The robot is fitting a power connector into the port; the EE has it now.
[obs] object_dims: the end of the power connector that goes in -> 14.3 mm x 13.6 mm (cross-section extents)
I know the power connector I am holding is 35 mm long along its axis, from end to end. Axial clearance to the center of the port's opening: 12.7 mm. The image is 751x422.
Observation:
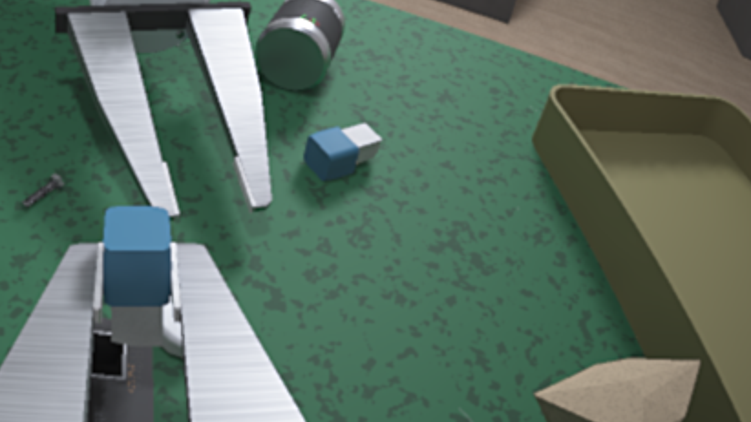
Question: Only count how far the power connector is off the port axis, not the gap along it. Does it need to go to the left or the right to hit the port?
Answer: left
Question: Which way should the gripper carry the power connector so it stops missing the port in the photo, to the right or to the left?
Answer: It should carry it to the left.
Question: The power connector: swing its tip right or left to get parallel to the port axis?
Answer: Left
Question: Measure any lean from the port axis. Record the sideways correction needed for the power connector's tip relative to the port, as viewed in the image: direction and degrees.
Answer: Left, 11°
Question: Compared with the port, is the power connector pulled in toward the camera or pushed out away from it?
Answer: Pushed out
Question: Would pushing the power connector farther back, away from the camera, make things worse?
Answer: Yes
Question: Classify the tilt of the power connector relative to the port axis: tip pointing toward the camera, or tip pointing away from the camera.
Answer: Toward
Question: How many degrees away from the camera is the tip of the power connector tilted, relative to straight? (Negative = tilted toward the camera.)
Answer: -10°
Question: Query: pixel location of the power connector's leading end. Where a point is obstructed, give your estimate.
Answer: (137, 329)
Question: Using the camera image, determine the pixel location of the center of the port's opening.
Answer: (99, 353)
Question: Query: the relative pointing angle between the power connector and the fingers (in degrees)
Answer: 90
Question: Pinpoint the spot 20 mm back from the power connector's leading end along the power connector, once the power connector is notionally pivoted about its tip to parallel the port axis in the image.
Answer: (149, 285)
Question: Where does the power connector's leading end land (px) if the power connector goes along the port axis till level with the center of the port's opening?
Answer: (130, 353)
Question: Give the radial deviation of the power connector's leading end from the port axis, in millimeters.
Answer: 9.1
